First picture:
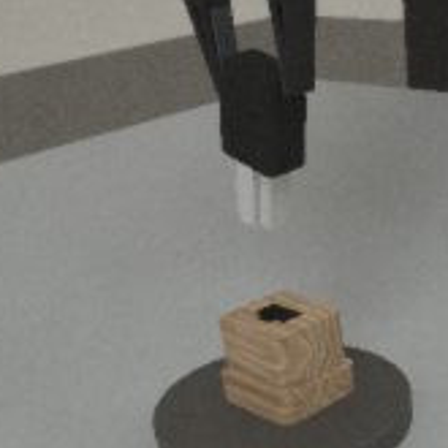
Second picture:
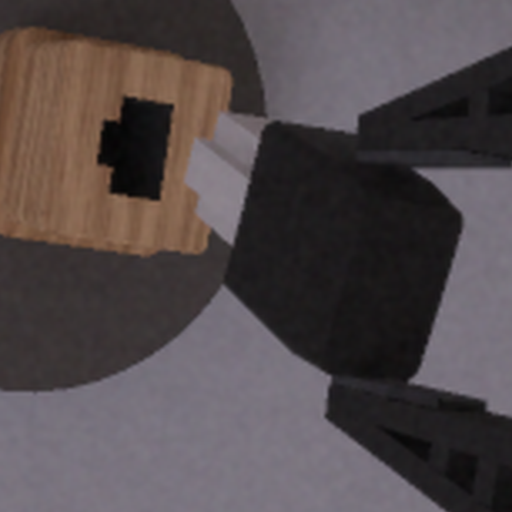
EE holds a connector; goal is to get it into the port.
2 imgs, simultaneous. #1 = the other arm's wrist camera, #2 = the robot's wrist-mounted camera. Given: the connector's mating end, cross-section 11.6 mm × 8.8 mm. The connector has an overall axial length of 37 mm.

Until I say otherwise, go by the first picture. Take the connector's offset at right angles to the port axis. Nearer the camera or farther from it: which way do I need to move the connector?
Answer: Farther from it.

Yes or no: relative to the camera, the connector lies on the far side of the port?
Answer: No

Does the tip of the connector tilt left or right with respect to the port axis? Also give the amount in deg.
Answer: Left, 8°

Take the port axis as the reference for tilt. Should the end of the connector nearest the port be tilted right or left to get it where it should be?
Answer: right

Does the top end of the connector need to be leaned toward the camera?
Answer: No

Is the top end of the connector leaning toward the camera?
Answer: Yes
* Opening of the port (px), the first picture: (278, 312)
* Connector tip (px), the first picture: (263, 216)
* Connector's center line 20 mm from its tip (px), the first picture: (262, 138)
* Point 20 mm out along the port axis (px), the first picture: (267, 239)
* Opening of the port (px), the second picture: (141, 148)
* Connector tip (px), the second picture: (233, 165)
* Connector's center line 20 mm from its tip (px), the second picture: (312, 227)
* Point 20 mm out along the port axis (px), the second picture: (214, 157)
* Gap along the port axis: 26.0 mm
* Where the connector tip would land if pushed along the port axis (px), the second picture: (135, 153)
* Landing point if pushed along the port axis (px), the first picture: (278, 314)

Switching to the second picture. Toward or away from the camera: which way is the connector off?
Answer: Toward the camera

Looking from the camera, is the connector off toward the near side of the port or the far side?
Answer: Near side

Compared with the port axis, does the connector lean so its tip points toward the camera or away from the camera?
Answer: Away
